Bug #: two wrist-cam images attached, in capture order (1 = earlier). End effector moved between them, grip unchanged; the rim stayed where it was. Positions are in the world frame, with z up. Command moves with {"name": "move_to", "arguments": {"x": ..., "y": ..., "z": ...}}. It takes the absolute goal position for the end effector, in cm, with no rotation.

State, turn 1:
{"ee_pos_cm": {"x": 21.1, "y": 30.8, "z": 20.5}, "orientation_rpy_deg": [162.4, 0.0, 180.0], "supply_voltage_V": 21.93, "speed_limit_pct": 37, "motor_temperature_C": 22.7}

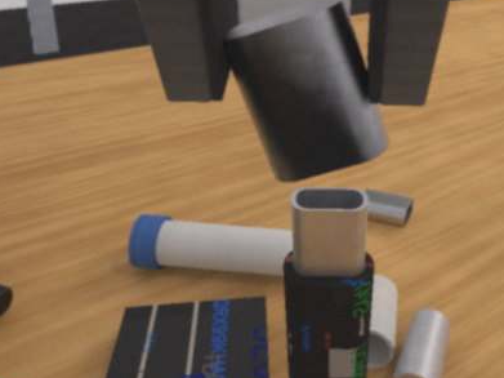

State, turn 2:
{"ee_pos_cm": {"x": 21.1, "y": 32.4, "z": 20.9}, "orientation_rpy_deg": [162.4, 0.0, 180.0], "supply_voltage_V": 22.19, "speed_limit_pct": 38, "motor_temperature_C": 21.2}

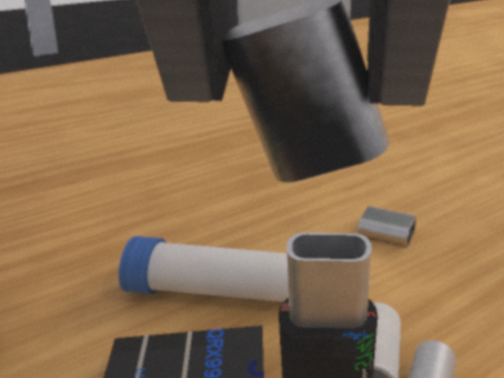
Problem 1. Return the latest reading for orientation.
[162.4, 0.0, 180.0]
